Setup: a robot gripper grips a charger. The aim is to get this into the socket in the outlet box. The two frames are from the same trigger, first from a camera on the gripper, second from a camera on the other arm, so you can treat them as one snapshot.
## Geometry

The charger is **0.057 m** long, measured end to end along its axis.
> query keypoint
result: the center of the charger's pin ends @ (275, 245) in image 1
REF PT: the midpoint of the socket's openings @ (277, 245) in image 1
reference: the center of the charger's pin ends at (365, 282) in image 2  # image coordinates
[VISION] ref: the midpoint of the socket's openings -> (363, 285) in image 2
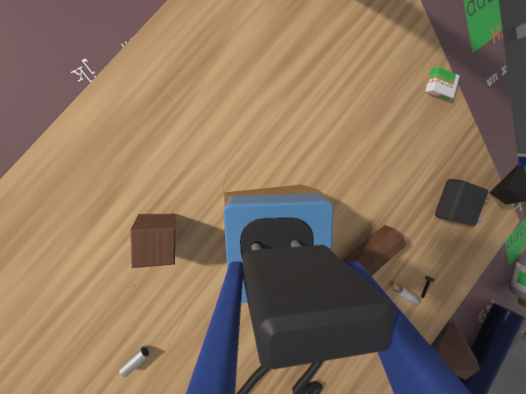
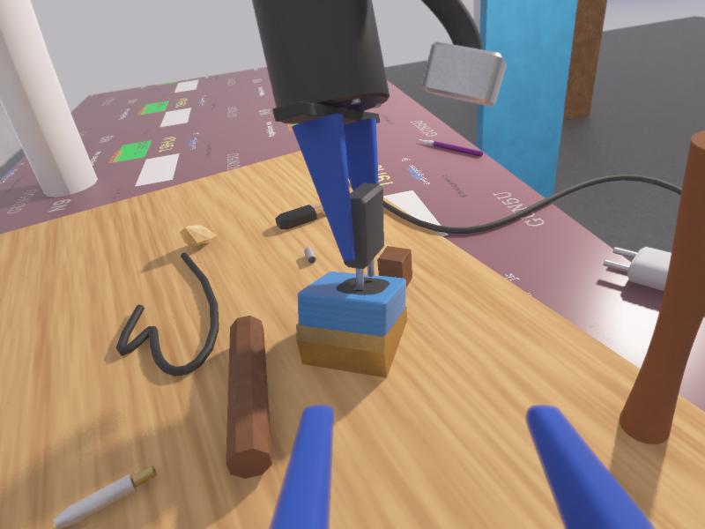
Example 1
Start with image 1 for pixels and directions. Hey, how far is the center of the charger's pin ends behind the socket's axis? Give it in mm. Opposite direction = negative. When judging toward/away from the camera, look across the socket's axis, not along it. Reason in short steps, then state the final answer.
Image 1: tip at (275, 245), socket at (277, 245)
Image 2: tip at (365, 282), socket at (363, 285)
Let g be the gap along the axis, d the offset away from image 1's camera, and s the offset to the right in image 1
s ≈ -0.7 mm
In image 1 it looks -0.4 mm out along the axis: 0.43 g + 0.9 d + 0.01 s = -0.4
In image 2 it looks 2.1 mm out along the axis: 0.96 g + 0.05 d - 0.29 s = 2.1
Solving: g = 2.0 mm, d = -1.4 mm
Final answer: -1.4

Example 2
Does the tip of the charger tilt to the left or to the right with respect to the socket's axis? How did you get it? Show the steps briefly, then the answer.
Tip at (275, 245)
50 mm back along its center line: (321, 322)
If it were straight, that would be at (289, 327)
The difference has a component of 32.7 px to the right
At about 3.78 px/mm, that's 32.7 / 3.78 = 8.7 mm
Its tail end leans asin(8.7 / 50) = 10° that way, so its tip points to the left
Final answer: Left

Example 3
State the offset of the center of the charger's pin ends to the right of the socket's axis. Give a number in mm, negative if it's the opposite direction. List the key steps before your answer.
Tip at (275, 245), socket at (277, 245)
Gap along the axis ≈ 2.1 mm
Pushed straight in, it lands at (275, 243)
Its miss has a component of 1.4 px to the left
Scale that way ≈ 2.06 px/mm
Offset = 1.4 / 2.06 = 0.7 mm
Final answer: -0.7

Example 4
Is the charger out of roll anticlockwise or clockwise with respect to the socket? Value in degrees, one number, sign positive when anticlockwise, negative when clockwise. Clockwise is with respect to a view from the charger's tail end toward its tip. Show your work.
Across its tip, its midline runs from (251, 247) to (298, 243)
Matched to the socket, that would run from (251, 247) to (298, 242)
So it's rolled about 2° clockwise
Final answer: -2
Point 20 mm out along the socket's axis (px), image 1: (281, 267)
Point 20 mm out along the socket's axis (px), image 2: (363, 253)
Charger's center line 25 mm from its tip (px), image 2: (364, 243)
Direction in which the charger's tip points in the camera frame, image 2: [0.04, 0.91, 0.41]
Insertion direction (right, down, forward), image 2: [0.00, 0.97, 0.25]
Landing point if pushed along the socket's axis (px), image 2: (365, 285)
